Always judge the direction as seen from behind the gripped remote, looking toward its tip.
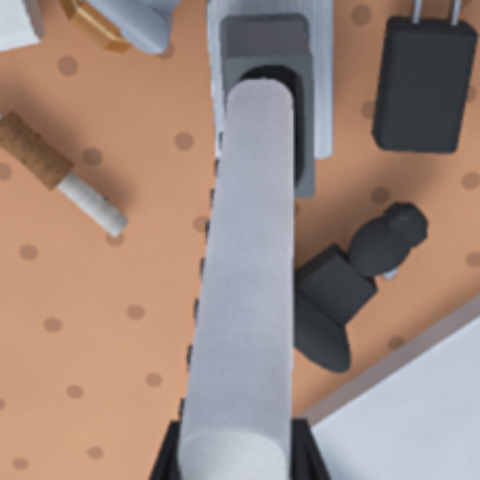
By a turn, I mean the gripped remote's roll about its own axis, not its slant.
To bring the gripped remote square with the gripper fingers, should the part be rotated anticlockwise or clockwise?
Clockwise
